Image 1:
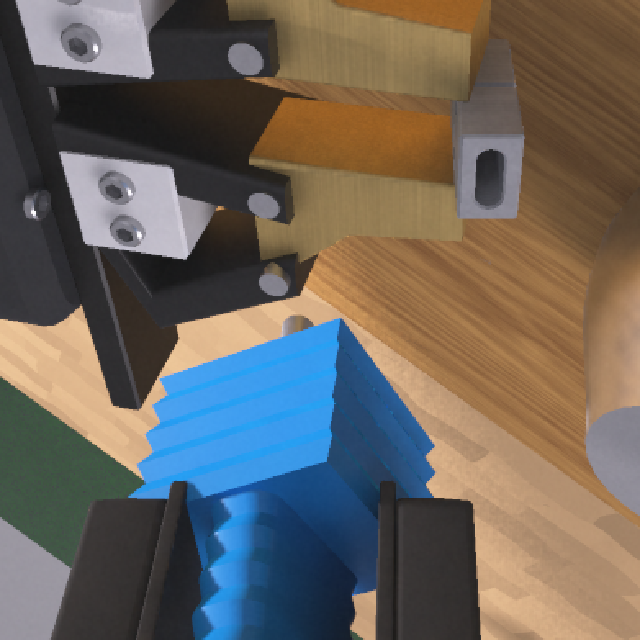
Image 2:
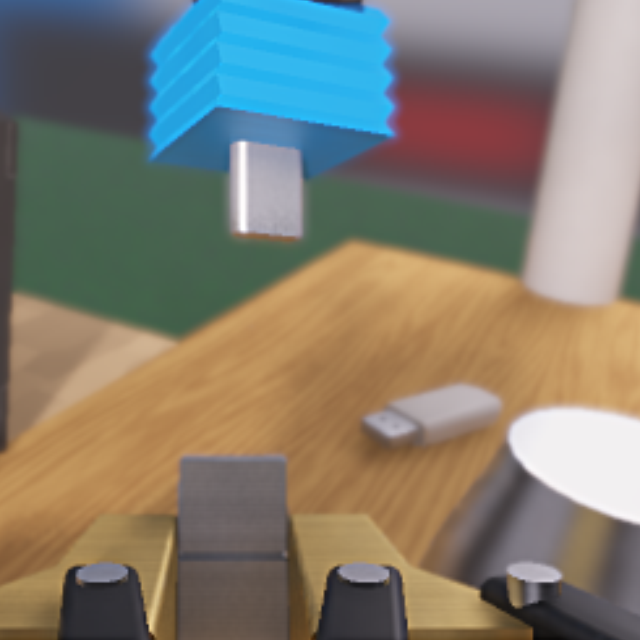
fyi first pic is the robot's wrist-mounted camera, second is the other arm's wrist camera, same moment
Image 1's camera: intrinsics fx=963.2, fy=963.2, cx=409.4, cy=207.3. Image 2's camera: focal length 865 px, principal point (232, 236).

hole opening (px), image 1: (489, 179)
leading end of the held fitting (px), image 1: (310, 339)
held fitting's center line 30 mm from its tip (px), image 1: (280, 610)
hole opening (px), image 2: (232, 455)
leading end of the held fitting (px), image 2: (266, 237)
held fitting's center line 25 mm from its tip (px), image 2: (265, 20)
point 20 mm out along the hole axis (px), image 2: (232, 295)
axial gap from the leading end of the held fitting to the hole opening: 23.2 mm
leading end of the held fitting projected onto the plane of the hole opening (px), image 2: (268, 461)
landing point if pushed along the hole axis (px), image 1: (324, 202)
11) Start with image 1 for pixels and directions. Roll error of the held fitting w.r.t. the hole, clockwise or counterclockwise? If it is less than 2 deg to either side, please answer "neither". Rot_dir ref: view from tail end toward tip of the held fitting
counterclockwise
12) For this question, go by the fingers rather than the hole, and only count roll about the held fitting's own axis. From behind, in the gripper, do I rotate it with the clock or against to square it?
with
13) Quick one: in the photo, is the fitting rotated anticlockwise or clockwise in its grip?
It's rotated anticlockwise in its grip.
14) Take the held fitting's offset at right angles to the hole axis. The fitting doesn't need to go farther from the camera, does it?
No, it doesn't.
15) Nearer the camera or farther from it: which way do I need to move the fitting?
Nearer the camera.
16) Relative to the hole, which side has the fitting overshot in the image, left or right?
Left
